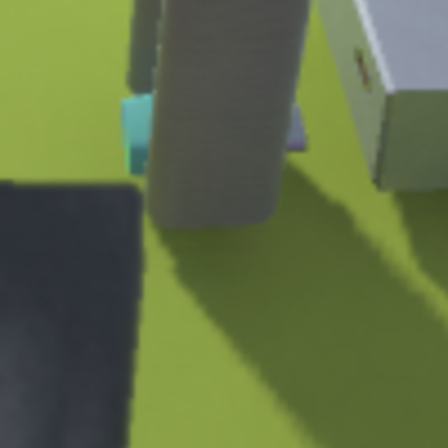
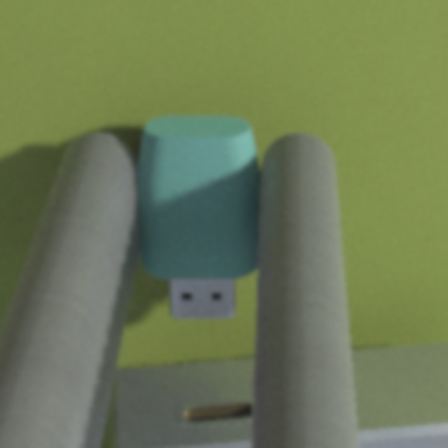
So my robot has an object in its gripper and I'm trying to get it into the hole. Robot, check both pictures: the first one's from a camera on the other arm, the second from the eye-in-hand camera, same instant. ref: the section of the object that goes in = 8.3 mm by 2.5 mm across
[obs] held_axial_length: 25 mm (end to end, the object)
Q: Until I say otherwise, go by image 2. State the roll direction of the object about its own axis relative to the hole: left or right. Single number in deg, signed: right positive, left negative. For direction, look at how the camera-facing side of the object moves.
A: -8
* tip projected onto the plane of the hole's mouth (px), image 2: (204, 367)
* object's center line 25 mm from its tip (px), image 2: (197, 128)
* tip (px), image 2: (202, 314)
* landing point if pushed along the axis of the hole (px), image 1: (357, 126)
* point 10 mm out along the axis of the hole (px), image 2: (218, 343)
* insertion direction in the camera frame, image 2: [0.00, 0.89, 0.46]
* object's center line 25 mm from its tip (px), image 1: (127, 137)
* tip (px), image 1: (302, 128)
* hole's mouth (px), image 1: (363, 69)
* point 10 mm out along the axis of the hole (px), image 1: (293, 71)
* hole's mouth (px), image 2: (220, 412)
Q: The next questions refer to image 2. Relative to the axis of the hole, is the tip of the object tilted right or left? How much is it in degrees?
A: 0 deg
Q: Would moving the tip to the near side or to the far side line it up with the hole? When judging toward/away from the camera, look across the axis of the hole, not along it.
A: near side
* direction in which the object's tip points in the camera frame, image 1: [0.99, -0.04, 0.17]
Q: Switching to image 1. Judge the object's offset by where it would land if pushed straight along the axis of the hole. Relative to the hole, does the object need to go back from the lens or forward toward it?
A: Forward toward the lens, 5 mm.
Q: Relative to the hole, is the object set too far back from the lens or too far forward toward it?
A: Too far back from the lens, 5 mm.
